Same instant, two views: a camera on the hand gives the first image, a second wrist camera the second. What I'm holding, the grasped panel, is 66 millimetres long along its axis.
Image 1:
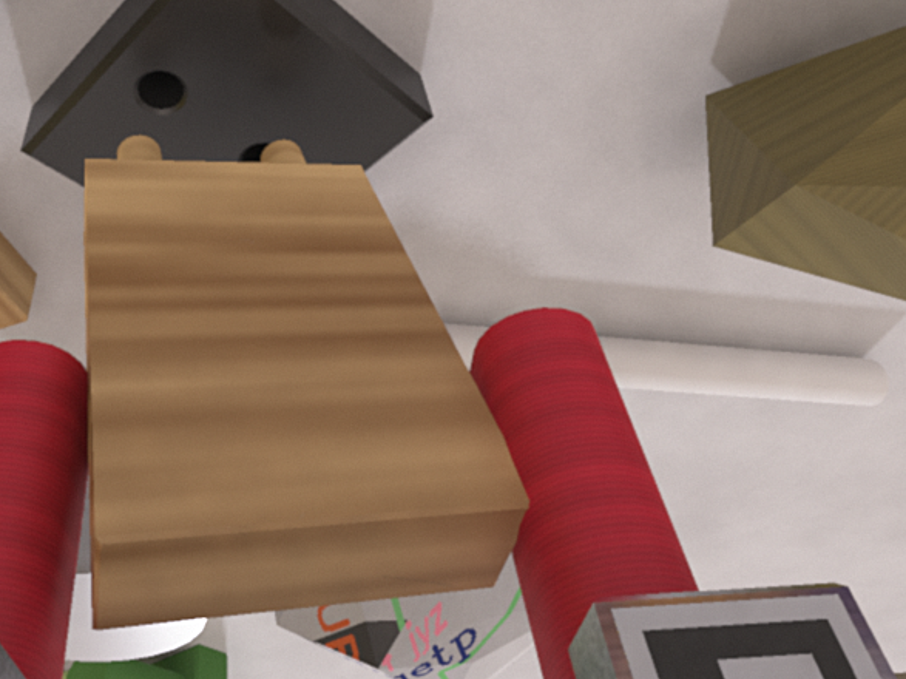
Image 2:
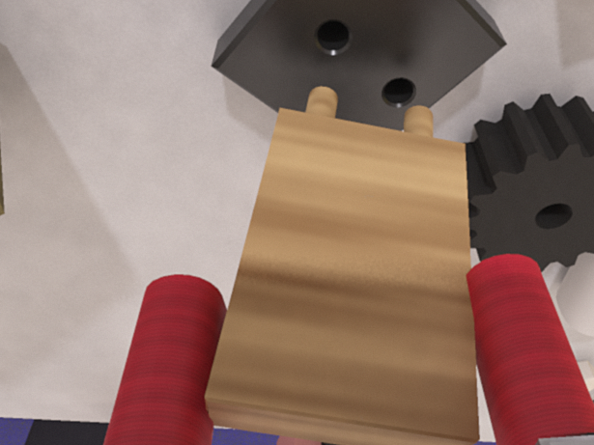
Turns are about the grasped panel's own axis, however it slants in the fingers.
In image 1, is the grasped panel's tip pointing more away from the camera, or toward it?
away

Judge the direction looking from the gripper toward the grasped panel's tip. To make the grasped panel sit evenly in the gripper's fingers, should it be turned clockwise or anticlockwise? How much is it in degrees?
11° anticlockwise
